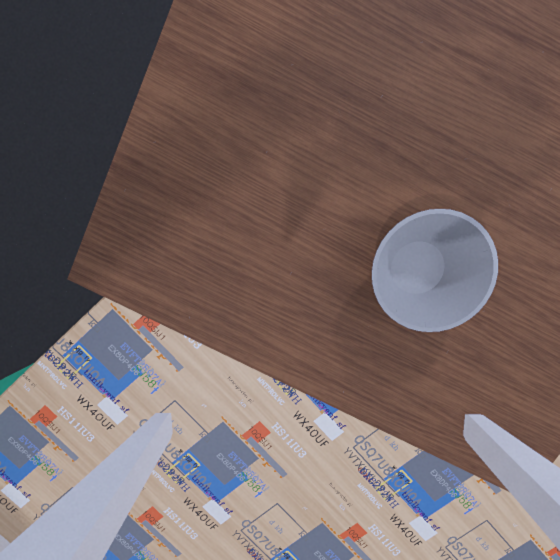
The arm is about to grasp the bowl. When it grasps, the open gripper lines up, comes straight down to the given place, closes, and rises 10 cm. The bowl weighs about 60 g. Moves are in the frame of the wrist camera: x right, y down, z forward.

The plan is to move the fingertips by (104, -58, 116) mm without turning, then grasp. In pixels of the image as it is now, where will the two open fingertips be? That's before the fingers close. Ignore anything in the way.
(360, 275) and (503, 274)

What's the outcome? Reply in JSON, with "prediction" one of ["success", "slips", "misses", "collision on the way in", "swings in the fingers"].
{"prediction": "misses"}

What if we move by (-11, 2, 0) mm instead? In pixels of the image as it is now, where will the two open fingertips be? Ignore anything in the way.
(142, 428) and (433, 430)

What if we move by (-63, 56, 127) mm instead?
(153, 414) and (287, 414)

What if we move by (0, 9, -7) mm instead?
(164, 458) and (476, 461)

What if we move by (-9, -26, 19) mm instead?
(168, 343) and (415, 343)

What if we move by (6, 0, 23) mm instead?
(203, 398) and (444, 398)

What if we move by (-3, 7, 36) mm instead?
(191, 400) and (410, 401)

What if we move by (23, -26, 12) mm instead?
(236, 348) and (502, 348)
